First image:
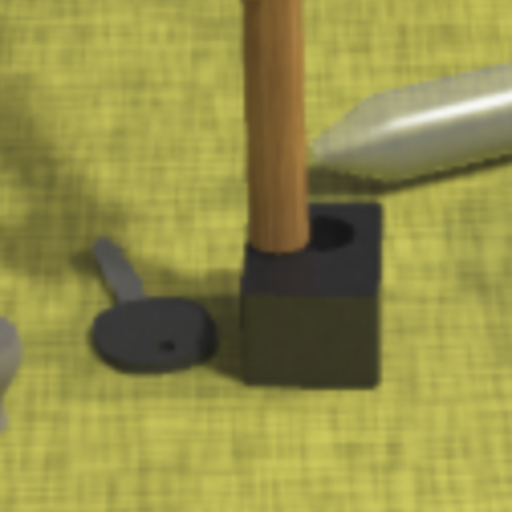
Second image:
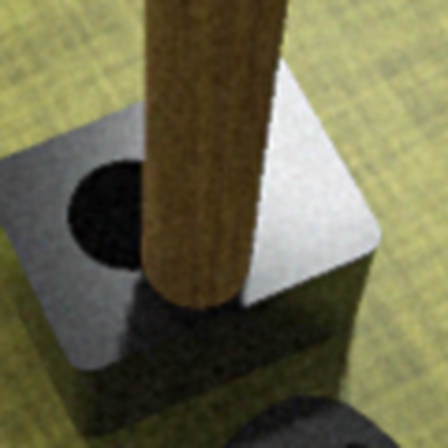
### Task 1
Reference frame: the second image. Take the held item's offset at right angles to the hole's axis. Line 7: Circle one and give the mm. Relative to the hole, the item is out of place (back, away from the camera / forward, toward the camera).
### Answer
Forward, toward the camera, 6 mm

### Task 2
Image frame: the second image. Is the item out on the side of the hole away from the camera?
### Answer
No

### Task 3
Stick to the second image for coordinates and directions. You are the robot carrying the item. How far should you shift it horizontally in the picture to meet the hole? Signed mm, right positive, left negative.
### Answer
-7 mm

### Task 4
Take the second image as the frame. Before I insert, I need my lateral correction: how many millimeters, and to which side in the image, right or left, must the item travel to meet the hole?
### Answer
7 mm, left
